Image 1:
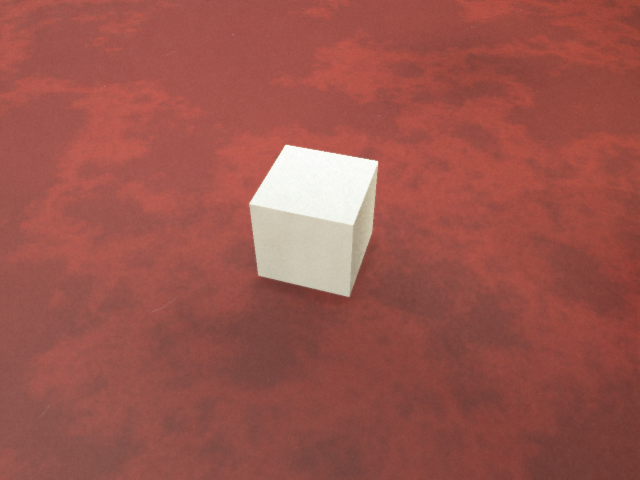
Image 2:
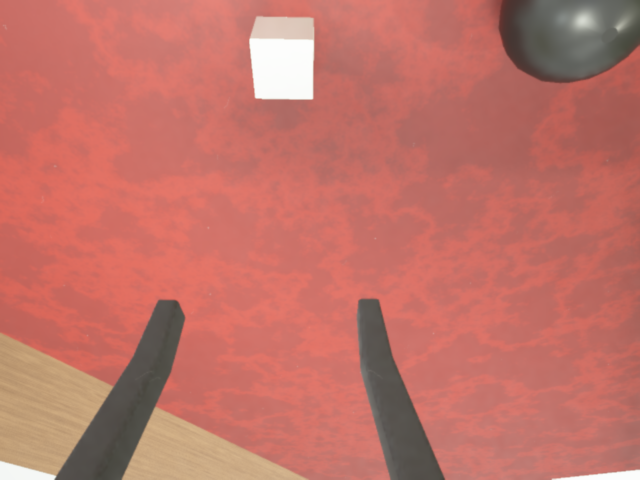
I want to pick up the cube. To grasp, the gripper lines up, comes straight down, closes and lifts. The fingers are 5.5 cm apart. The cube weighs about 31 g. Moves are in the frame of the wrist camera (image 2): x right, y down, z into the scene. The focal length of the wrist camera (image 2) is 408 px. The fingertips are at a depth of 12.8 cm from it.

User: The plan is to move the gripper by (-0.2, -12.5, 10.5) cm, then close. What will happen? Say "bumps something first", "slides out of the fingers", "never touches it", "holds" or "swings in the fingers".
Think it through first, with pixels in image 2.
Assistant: Open fingertips: (241, 60) and (337, 59)
Their height above the table: 1.8 cm
Way in: clear.
The fingers overlap it by 1.5 cm from their tips.
Width at the pads: 3.2 cm
Once gripped, the pads press on it head-on.
Weight: about 31 g
Center of mass: (284, 58), 0.1 cm horizontally from the middle of where it's gripped
The pads can hold that.
Answer: holds

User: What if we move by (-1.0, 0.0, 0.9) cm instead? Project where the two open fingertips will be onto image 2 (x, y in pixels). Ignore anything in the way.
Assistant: (160, 305) and (324, 304)

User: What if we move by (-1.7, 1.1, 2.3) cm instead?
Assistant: (156, 330) and (304, 329)

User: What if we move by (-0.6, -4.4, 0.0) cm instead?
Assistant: (162, 170) and (337, 169)

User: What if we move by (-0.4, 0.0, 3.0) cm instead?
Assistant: (198, 296) and (341, 296)

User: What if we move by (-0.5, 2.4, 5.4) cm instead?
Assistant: (212, 343) and (335, 343)

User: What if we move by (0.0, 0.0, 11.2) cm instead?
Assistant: (246, 277) and (339, 276)

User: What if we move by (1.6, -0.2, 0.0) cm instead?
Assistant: (232, 303) and (407, 302)
